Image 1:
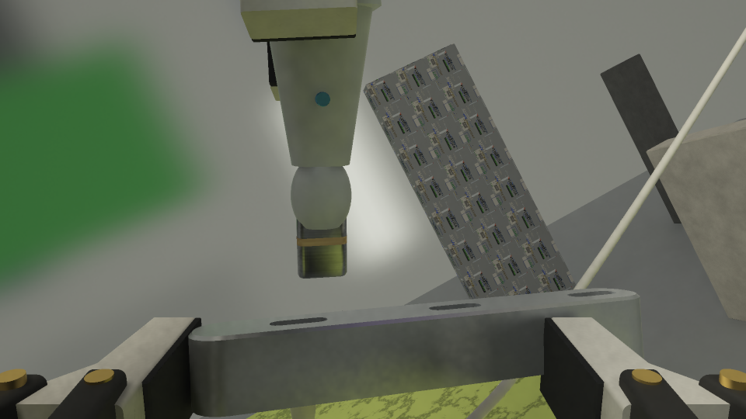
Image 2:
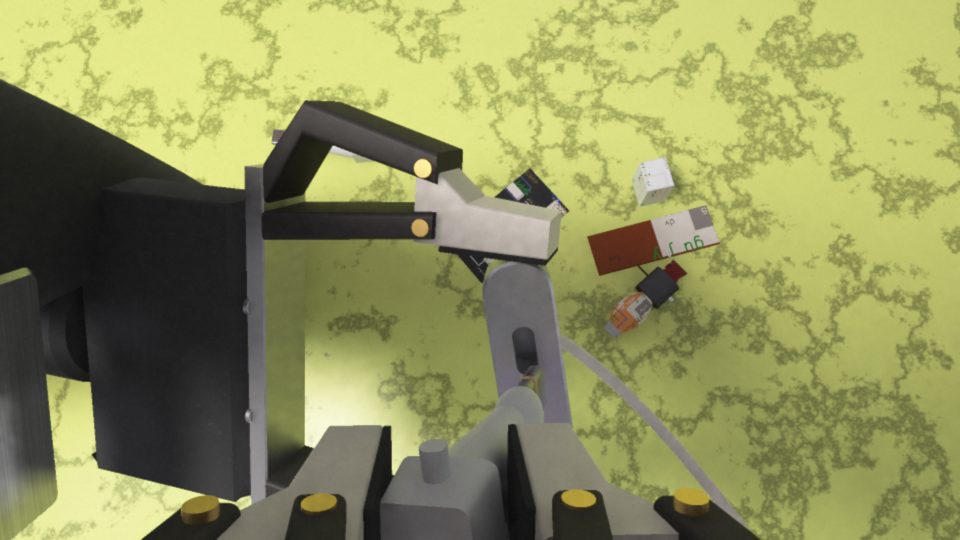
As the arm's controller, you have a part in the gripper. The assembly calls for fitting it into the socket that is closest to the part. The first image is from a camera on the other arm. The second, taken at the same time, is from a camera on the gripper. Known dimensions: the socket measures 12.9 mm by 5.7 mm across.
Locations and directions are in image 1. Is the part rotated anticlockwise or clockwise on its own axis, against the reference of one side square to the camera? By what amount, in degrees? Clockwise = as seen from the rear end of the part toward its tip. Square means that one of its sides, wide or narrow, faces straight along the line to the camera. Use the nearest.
5° anticlockwise
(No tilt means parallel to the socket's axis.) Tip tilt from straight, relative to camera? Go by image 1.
16° away from the camera.
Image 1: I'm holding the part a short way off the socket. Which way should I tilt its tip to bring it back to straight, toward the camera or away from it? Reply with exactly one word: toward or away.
toward
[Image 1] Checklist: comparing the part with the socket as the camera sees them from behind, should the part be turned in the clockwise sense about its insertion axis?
No
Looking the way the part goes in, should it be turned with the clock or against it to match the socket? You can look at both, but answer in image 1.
Against it
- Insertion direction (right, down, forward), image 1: [0.05, 1.00, -0.03]
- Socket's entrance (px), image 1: (298, 321)
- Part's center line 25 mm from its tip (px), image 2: (510, 432)
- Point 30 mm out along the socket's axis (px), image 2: (528, 394)
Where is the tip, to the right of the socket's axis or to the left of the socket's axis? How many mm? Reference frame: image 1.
6 mm right
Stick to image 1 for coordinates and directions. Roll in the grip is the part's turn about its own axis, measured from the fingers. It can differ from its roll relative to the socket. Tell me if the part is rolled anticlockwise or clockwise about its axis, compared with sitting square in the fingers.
Anticlockwise
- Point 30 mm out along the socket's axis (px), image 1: (292, 188)
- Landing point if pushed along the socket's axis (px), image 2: (535, 372)
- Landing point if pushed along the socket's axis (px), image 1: (324, 317)
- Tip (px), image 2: (537, 386)
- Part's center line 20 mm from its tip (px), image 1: (321, 190)
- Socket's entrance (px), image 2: (525, 351)
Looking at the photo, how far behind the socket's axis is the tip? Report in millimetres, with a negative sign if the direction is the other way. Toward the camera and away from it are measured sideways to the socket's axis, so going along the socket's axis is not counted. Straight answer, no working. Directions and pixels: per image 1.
+2
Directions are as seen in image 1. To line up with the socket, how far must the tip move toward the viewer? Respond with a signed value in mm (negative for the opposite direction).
+2
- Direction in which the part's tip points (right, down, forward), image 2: [0.31, -0.23, 0.92]
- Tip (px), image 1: (322, 274)
